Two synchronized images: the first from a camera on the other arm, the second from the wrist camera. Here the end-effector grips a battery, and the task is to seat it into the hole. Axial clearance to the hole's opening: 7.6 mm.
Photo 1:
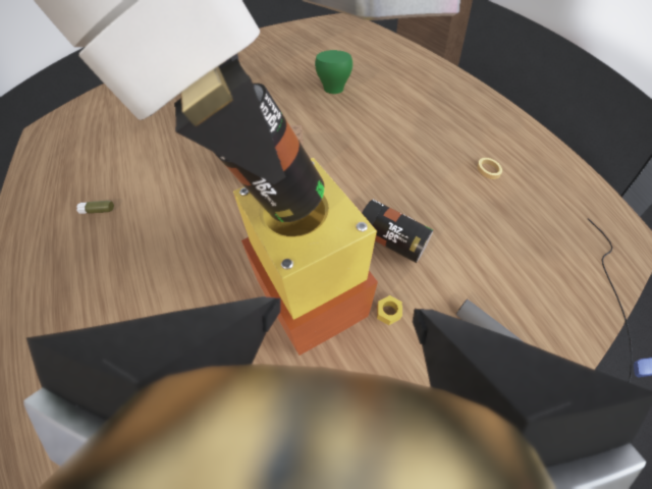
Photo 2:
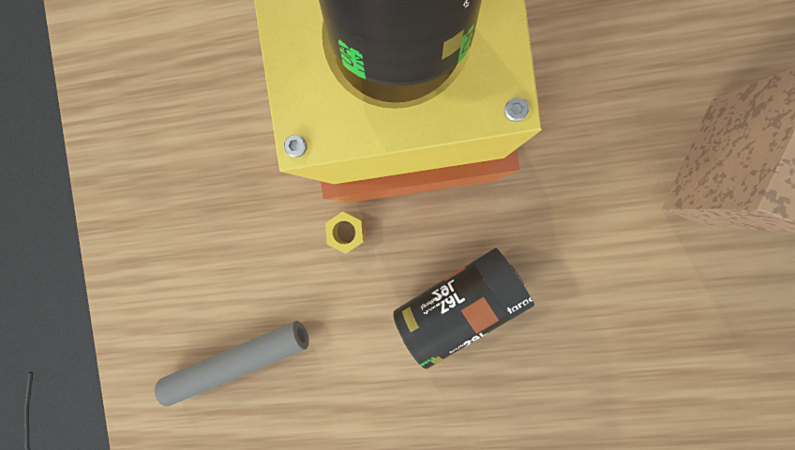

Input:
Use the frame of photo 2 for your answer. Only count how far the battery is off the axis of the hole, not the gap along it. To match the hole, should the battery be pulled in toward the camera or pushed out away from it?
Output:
Pushed out
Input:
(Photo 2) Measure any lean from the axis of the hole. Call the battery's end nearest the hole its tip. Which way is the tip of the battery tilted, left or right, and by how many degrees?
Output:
Left, 9 degrees
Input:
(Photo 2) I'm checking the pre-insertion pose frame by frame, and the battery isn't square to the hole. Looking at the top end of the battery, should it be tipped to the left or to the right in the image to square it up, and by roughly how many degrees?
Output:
To the left, about 9°
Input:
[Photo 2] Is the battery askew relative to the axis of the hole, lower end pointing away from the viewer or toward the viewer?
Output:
Toward
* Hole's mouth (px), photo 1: (293,208)
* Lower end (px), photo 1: (295,195)
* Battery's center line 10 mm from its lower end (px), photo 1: (286,183)
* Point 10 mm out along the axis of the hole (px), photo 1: (291,195)
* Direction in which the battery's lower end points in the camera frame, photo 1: [0.36, 0.48, 0.80]
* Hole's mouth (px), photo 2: (396,30)
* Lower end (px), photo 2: (400,25)
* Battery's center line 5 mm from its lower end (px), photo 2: (400,6)
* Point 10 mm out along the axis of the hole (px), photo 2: (391,10)
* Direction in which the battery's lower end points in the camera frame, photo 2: [0.02, 0.31, 0.95]
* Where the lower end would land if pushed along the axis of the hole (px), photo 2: (403,40)
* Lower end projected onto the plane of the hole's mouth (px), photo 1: (296,205)
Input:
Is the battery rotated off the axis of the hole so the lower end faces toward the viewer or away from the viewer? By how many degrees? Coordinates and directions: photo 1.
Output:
0 deg
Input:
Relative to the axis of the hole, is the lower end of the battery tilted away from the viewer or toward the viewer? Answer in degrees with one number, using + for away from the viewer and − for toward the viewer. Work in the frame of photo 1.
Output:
0
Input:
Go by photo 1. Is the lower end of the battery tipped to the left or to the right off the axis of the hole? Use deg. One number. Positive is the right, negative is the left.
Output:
21
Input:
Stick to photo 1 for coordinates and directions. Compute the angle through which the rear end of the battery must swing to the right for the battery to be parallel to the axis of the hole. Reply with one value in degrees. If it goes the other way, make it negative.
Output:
21
